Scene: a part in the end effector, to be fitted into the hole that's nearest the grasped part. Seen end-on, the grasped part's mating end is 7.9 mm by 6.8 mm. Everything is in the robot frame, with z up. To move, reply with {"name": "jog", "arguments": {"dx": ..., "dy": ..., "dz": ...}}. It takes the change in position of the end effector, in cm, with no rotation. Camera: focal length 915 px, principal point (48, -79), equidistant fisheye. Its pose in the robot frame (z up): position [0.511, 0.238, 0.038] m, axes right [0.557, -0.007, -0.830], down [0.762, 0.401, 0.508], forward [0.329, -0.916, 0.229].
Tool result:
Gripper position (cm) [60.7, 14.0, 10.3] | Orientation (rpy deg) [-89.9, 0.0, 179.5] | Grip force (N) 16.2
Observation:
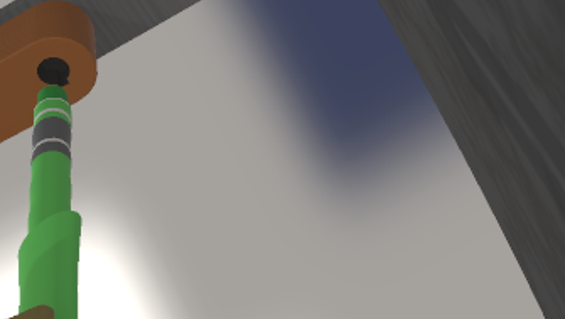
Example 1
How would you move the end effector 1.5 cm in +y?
{"name": "jog", "arguments": {"dx": 0.0, "dy": 1.5, "dz": 0.0}}
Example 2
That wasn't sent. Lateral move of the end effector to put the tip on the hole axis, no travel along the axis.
{"name": "jog", "arguments": {"dx": 0.0, "dy": 0.0, "dz": 0.0}}
